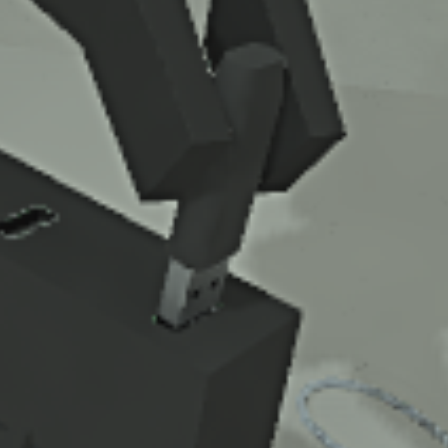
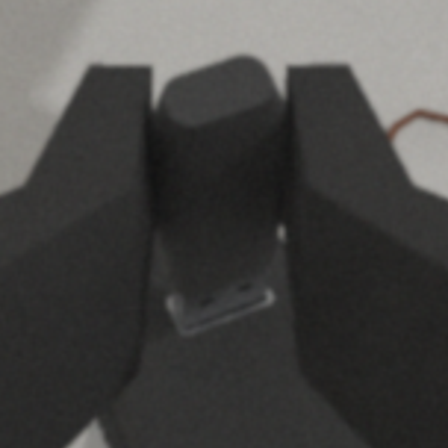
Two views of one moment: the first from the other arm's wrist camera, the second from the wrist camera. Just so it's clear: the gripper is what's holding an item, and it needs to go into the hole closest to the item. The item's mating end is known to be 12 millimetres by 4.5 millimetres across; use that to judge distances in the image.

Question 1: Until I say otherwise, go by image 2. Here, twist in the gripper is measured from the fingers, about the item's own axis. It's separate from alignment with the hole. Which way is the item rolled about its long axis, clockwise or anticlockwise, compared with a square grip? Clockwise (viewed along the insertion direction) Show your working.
Across its tip, its midline runs from [178, 314] to [260, 282]
Square in the fingers, that would run from [174, 298] to [264, 298]
So it's rolled about 23° anticlockwise
Final answer: anticlockwise

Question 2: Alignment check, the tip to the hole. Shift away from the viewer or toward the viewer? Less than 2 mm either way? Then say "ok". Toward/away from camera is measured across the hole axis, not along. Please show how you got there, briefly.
Image 2: tip at [219, 298], hole at [220, 300]
Image 1: tip at [187, 310], hole at [186, 312]
Let g be the gap along the axis, d the offset away from image 2's camera, and s the offset to the right in image 2
s ≈ -0.1 mm
In image 2 it looks 0.2 mm out along the axis: 0.38 g + 0.92 d = 0.2
In image 1 it looks 0.3 mm out along the axis: 0.84 g - 0.49 d - 0.24 s = 0.3
Solving: g = 0.4 mm, d = 0.1 mm
Final answer: ok

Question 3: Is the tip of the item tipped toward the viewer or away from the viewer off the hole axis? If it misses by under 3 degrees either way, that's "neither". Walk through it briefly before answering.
Tip at [219, 298]
30 mm back along its center line: [219, 184]
If it were straight, that would be at [235, 194]
The difference has a component of 7.4 px away from the viewer
At about 8.06 px/mm, that's 7.4 / 8.06 = 0.9 mm
Its back end leans asin(0.9 / 30) = 2° that way, so its tip points toward the viewer
Final answer: neither

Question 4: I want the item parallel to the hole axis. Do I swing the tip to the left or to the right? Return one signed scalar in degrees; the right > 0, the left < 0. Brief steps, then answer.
Tip at [219, 298]
30 mm back along its center line: [219, 184]
If it were straight, that would be at [235, 194]
The difference has a component of 17.6 px to the left
At about 9.24 px/mm, that's 17.6 / 9.24 = 1.9 mm
Its back end leans asin(1.9 / 30) = 4° that way, so its tip points to the right
Final answer: -4
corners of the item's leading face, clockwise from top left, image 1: [156, 315], [198, 292], [218, 305], [176, 328]
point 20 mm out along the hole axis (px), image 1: [204, 210]
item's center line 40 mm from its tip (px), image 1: [243, 100]
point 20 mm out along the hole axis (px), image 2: [229, 236]
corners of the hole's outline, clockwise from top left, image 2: [170, 300], [254, 269], [269, 300], [184, 332]
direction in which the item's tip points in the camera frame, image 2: [0.00, 0.66, 0.75]
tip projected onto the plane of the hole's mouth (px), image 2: [219, 299]
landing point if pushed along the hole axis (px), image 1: [187, 312]

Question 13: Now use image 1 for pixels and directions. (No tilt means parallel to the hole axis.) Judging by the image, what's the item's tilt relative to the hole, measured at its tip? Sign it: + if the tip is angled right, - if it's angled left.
-4°

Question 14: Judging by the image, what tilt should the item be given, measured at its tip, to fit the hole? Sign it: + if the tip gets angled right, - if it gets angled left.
4°

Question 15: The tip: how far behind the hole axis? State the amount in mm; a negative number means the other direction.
0.0
